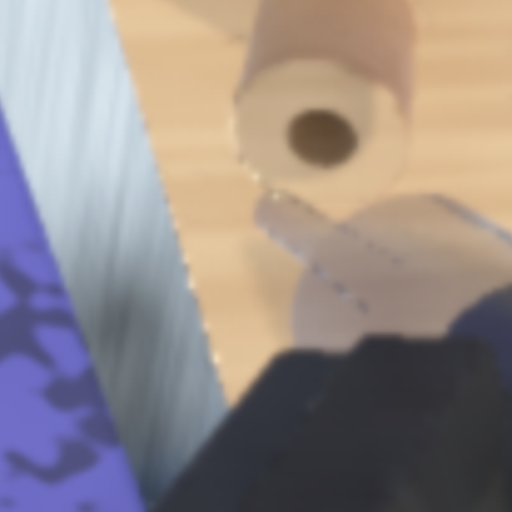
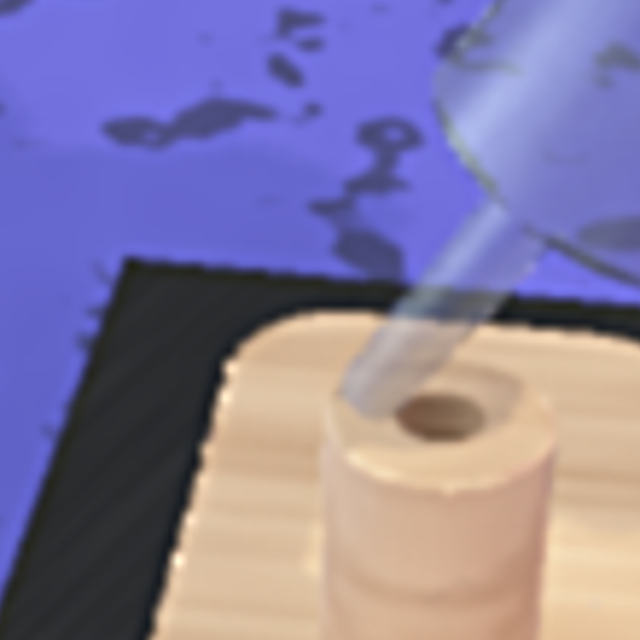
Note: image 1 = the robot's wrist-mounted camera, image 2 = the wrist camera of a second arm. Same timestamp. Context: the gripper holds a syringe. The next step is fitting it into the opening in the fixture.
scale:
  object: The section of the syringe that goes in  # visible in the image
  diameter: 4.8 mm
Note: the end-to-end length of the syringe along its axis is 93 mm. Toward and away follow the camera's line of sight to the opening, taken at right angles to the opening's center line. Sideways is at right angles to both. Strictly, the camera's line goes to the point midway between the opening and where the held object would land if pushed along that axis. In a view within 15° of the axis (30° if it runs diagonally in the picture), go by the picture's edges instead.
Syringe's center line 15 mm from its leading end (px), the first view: [372, 278]
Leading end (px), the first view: [275, 211]
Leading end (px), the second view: [365, 398]
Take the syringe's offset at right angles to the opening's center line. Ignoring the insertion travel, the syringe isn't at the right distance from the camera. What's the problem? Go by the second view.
It's too close to the camera.
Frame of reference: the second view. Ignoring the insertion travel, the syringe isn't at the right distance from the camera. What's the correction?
Move it farther from the camera.
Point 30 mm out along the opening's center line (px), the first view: [293, 326]
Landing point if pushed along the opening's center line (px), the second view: [363, 453]
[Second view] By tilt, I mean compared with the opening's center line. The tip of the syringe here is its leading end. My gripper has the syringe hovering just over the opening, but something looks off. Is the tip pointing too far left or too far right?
Too far left.
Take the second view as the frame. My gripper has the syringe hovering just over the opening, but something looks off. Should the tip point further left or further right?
Further right.
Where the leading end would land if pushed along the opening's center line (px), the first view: [279, 189]
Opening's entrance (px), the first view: [322, 138]
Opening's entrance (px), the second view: [441, 417]
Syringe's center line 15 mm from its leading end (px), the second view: [516, 223]
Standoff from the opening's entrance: 3.9 mm
